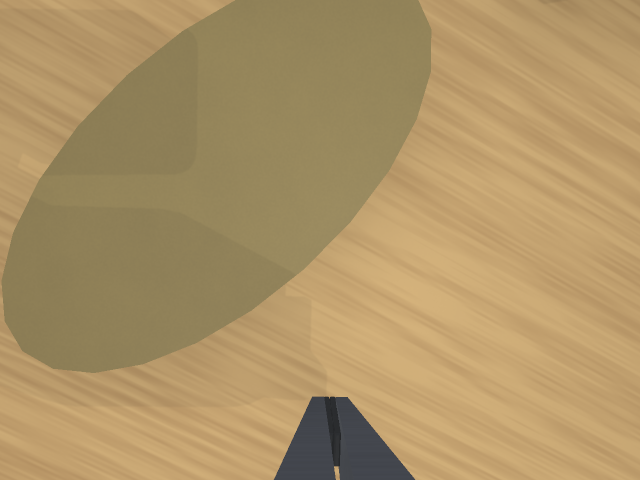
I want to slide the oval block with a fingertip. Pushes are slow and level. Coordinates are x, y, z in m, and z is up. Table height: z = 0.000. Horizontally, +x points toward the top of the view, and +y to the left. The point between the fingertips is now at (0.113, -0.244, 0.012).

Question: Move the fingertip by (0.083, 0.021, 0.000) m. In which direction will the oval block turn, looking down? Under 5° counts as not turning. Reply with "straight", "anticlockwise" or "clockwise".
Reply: anticlockwise
